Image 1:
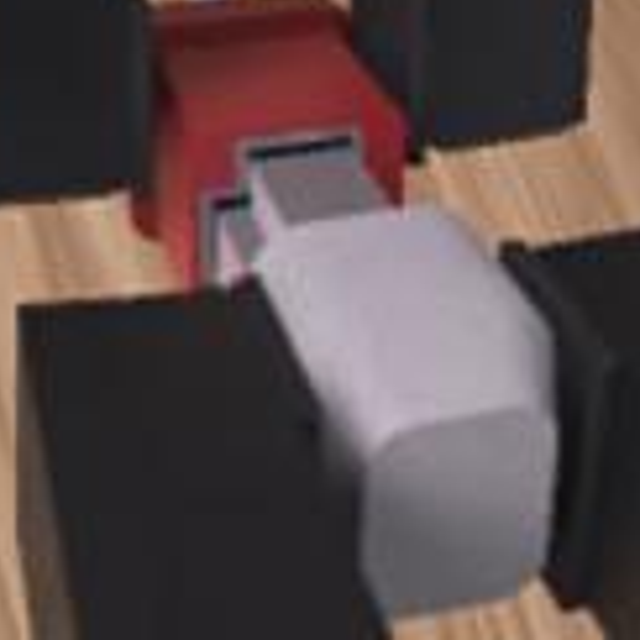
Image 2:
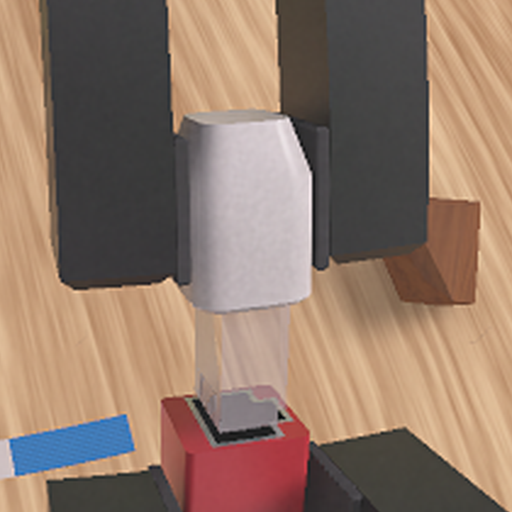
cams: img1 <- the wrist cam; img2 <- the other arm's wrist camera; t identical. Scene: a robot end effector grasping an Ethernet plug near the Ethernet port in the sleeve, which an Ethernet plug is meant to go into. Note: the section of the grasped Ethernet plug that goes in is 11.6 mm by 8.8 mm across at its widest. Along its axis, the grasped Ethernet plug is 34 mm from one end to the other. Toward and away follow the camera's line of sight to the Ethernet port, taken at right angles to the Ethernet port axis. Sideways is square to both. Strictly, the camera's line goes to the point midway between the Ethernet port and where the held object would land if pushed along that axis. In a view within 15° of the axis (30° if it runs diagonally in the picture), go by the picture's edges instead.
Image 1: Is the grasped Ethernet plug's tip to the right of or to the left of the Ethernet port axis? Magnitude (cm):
0.02 cm left

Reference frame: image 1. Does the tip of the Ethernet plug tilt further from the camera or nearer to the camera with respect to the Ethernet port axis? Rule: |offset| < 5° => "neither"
neither
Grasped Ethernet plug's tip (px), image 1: (300, 232)
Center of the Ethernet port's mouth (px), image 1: (298, 224)
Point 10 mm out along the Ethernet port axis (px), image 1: (336, 292)
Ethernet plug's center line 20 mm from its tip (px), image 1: (382, 380)
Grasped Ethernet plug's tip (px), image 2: (233, 408)
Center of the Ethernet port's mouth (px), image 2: (232, 416)
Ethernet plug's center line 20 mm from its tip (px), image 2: (236, 244)
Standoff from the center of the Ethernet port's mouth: 0.11 cm
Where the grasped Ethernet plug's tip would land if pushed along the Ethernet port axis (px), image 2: (233, 416)
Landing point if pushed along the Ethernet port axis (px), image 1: (296, 225)
